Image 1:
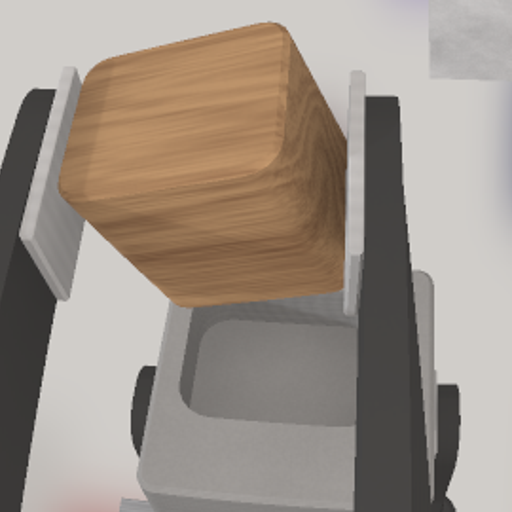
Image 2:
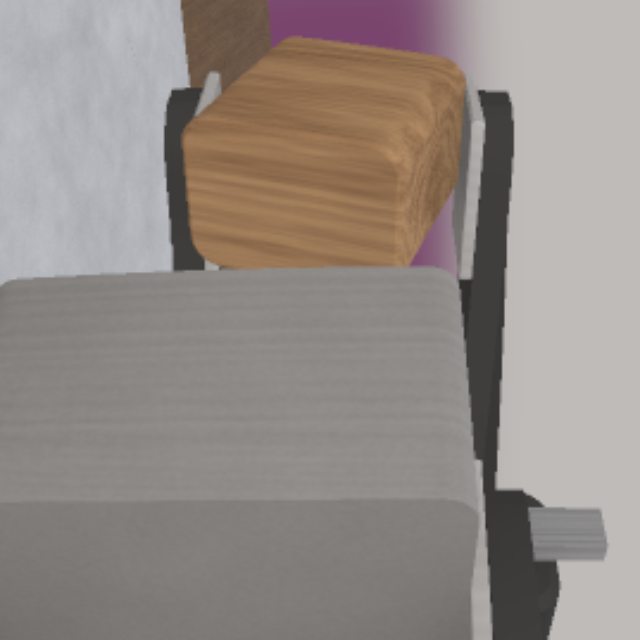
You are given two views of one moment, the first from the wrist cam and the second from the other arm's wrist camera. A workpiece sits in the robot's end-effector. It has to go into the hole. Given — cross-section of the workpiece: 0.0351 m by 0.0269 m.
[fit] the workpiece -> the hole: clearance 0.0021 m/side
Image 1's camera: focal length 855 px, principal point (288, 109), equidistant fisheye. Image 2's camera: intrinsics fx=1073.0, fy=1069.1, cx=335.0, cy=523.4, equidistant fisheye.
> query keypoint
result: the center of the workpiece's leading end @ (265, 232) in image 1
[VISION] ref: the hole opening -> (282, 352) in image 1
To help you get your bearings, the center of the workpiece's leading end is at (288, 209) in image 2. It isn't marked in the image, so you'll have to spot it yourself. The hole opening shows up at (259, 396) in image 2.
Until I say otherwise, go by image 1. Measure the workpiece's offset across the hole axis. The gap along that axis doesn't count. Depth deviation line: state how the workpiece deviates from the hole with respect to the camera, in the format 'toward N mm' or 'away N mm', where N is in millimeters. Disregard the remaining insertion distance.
away 5.5 mm
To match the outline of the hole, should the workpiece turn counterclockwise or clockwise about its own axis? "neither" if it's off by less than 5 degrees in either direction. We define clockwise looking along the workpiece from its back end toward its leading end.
neither
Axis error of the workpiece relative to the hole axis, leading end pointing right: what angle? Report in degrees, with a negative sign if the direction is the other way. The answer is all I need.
+20
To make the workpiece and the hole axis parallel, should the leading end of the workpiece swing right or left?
Left
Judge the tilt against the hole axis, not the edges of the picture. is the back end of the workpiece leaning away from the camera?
no
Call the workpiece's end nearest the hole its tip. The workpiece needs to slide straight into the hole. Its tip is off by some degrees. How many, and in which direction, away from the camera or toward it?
4 degrees, away from the camera.
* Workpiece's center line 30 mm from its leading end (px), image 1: (189, 133)
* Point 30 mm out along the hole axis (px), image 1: (277, 271)
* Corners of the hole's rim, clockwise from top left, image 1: (197, 281), (382, 293), (377, 428), (174, 413)
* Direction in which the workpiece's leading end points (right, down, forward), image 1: [0.35, 0.59, 0.73]
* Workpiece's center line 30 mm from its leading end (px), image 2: (355, 128)
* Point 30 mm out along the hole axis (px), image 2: (273, 253)
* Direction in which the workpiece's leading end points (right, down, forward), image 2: [-0.34, 0.69, -0.64]
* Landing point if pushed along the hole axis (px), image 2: (274, 368)
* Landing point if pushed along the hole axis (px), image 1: (272, 329)
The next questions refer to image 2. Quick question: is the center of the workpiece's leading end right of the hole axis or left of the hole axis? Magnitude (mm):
Right, 1.6 mm
